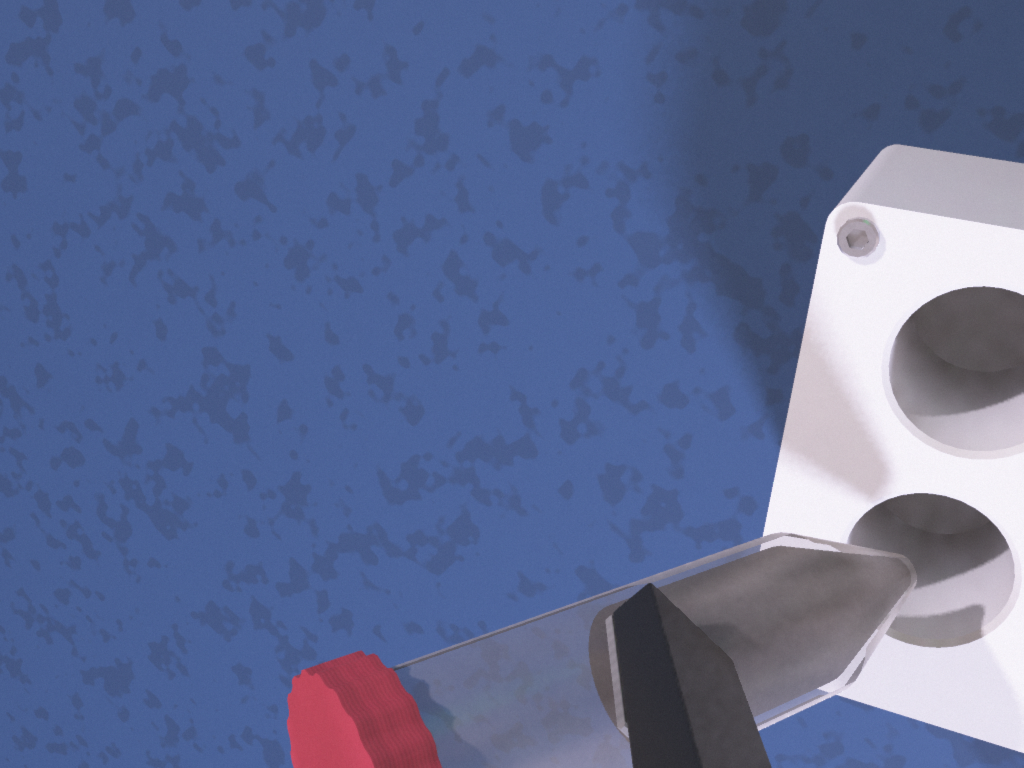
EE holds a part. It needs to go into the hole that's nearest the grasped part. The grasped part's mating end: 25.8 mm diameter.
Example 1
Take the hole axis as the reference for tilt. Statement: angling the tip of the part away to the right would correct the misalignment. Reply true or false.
false

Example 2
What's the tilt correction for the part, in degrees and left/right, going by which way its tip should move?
34° left

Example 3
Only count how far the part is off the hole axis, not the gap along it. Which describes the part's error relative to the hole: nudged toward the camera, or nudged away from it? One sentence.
It's nudged toward the camera.

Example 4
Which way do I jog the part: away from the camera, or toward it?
away

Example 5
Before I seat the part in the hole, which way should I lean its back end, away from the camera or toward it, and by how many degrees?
Toward the camera, by 2 degrees.

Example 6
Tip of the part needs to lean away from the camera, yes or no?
Yes

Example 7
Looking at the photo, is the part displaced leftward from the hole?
Yes

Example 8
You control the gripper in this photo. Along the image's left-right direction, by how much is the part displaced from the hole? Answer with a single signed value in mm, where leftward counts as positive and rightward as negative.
+4 mm

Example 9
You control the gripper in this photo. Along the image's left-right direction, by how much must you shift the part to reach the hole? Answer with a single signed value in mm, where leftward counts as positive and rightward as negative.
-4 mm
